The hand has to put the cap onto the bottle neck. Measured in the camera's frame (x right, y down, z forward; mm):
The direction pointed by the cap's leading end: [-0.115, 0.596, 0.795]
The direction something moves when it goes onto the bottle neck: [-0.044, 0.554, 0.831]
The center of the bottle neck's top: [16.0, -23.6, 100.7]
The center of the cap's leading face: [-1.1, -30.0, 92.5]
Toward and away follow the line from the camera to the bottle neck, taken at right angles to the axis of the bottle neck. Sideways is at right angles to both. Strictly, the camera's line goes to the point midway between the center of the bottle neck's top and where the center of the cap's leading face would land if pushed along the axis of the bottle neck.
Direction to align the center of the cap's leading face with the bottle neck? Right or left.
Right
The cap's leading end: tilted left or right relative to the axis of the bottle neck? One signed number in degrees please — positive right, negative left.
-4
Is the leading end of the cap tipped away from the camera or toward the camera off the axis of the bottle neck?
Toward
